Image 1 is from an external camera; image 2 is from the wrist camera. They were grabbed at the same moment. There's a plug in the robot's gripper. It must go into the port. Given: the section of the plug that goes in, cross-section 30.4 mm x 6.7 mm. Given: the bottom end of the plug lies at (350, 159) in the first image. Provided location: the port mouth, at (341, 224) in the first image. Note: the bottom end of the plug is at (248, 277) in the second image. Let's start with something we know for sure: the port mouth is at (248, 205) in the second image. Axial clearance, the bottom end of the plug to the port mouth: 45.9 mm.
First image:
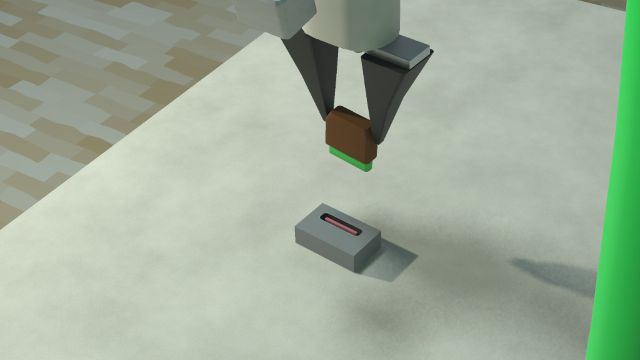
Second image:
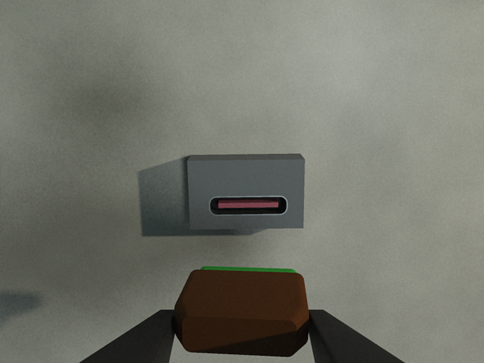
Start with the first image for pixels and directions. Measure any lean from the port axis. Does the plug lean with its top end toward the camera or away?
toward
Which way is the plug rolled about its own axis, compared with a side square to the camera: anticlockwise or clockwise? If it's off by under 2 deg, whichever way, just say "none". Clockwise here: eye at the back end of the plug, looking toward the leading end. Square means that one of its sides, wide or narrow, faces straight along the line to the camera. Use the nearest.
Clockwise
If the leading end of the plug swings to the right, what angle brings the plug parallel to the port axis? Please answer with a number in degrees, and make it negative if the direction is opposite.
2
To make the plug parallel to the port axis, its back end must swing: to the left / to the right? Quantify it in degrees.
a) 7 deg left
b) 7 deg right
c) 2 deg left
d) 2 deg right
c
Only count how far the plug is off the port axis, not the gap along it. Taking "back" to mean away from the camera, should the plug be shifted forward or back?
forward
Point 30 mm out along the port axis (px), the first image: (340, 187)
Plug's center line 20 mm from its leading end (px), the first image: (351, 134)
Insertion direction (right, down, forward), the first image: [0.03, 0.78, 0.62]
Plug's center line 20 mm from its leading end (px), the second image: (243, 309)
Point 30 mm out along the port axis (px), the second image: (249, 231)
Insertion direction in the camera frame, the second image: [0.00, -0.23, 0.97]
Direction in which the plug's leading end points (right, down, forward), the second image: [0.08, -0.20, 0.98]
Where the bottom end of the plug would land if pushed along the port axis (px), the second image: (246, 227)
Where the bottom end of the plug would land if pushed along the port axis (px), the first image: (350, 217)
